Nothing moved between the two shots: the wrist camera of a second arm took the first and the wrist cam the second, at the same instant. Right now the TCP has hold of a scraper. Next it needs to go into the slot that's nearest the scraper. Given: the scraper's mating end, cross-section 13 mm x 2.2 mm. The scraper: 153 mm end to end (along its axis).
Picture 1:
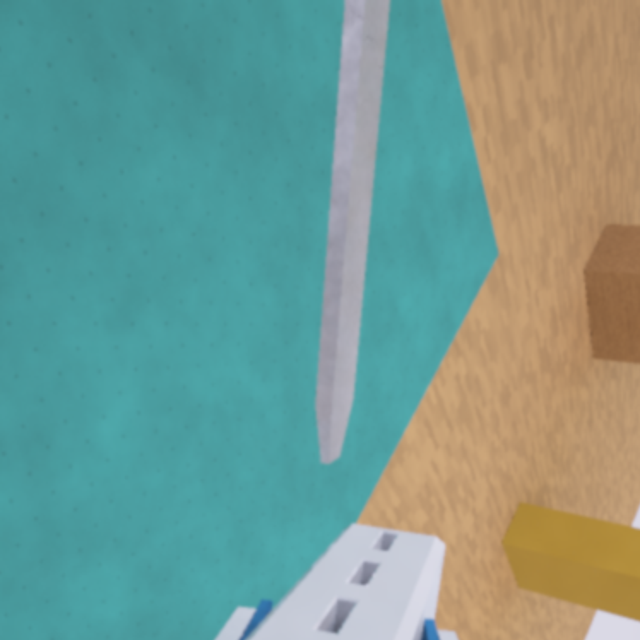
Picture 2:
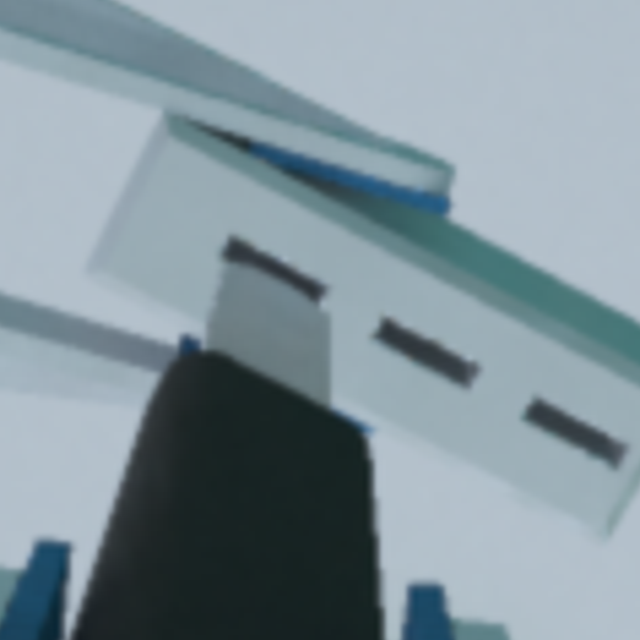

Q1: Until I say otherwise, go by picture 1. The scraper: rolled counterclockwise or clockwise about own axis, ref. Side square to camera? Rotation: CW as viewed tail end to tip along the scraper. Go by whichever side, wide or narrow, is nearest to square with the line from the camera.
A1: Clockwise
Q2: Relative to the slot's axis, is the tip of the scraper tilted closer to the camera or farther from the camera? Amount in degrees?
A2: 0 deg
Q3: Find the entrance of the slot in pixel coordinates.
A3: [337, 613]
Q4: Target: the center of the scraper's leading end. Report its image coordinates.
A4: [330, 459]
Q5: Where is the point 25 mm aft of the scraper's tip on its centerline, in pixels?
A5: [346, 265]
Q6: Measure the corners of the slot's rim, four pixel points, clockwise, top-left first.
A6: [337, 596], [356, 600], [336, 632], [315, 628]
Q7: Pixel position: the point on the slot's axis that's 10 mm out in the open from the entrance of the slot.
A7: [342, 552]
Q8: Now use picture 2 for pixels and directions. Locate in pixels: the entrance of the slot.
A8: [274, 272]
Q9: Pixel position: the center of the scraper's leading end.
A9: [275, 284]
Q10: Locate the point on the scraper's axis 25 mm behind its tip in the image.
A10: [270, 327]
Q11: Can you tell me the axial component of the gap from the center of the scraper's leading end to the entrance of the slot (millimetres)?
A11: 23.6
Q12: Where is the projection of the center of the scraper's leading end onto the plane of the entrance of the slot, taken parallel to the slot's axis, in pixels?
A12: [279, 249]
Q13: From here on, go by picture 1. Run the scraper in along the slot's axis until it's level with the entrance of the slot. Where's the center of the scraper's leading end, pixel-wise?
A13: [317, 612]
